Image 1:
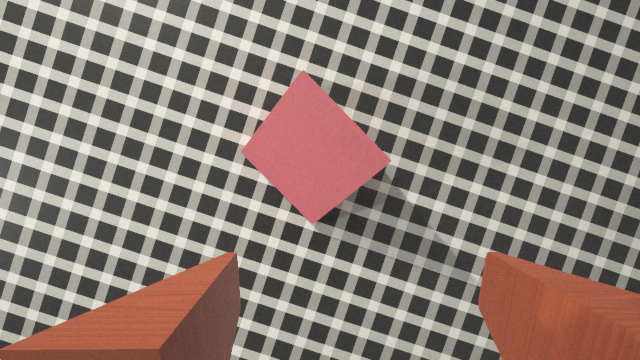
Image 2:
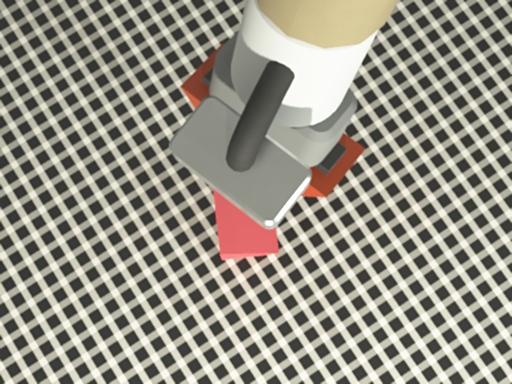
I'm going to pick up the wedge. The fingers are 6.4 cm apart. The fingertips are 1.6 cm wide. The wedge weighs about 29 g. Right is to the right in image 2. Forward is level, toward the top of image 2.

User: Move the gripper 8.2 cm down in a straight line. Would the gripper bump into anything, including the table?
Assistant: Yes
